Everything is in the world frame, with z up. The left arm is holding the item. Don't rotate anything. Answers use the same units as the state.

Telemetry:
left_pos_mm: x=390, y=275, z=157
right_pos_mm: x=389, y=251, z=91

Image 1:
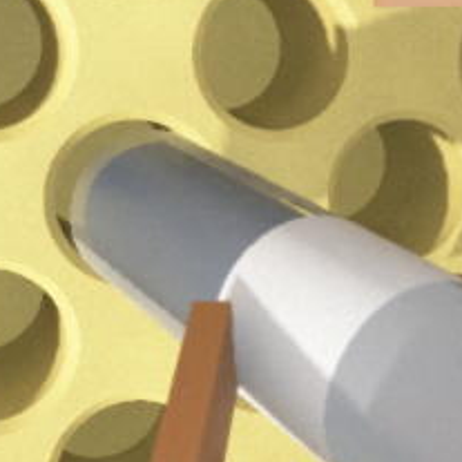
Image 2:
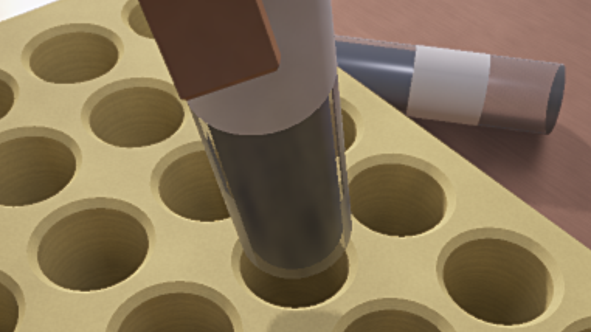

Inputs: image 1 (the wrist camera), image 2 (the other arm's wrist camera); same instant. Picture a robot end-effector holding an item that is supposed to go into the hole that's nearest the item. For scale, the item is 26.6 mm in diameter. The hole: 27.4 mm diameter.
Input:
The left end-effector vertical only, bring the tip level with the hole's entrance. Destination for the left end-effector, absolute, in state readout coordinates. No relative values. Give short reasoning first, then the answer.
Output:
Now at x=390, y=275, z=157
Move by x=0, y=0, z=-11
x: 390 + 0 = 390
y: 275 + 0 = 275
z: 157 - 11 = 146
=> x=390, y=275, z=146
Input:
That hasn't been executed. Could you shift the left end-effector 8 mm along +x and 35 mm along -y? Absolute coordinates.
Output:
x=398, y=240, z=157
